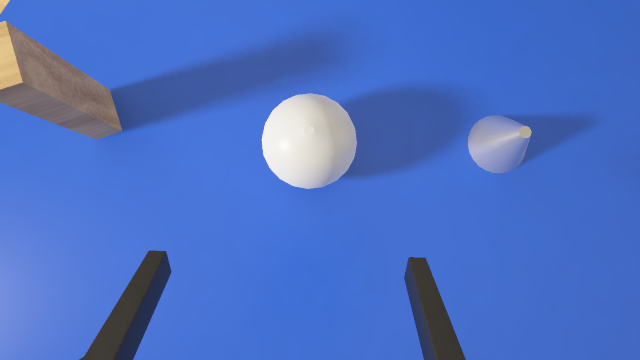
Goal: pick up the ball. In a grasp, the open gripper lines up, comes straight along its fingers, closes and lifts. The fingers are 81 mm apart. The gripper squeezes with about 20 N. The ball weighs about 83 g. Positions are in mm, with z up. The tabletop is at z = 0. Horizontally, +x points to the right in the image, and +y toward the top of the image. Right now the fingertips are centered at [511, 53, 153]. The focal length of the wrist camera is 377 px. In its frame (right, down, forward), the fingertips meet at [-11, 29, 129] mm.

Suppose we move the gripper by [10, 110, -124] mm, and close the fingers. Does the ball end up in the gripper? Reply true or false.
false

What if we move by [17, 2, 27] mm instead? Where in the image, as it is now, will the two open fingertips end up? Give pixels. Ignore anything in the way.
[196, 263] and [492, 270]

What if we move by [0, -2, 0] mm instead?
[168, 268] and [406, 274]

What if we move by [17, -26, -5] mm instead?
[220, 335] and [452, 340]
